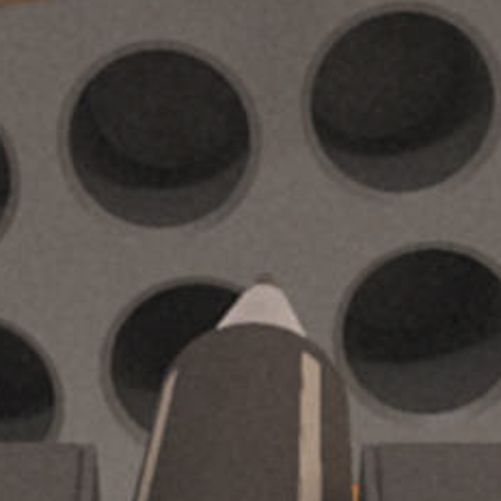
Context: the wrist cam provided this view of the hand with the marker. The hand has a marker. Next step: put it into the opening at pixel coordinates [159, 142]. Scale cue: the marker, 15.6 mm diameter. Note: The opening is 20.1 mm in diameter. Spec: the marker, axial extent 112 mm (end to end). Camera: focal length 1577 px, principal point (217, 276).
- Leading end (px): (266, 279)
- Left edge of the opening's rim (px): (67, 142)
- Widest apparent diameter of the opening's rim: 184 px
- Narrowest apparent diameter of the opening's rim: 179 px
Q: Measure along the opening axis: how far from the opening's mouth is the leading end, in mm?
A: Can't tell exactly from nearly end-on: probably 9 to 27 mm. A look from the side would help.
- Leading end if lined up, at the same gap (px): (154, 171)
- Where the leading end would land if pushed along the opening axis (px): (262, 243)
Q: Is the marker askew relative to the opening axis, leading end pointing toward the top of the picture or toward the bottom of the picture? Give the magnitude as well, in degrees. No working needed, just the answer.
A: 0.5 degrees up
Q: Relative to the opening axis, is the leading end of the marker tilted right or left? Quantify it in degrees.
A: 3.4 degrees right
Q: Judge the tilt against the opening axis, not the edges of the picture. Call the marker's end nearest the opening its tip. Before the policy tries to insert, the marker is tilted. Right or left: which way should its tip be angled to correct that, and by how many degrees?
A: Left, 3.4 degrees
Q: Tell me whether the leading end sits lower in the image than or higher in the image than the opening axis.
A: Lower
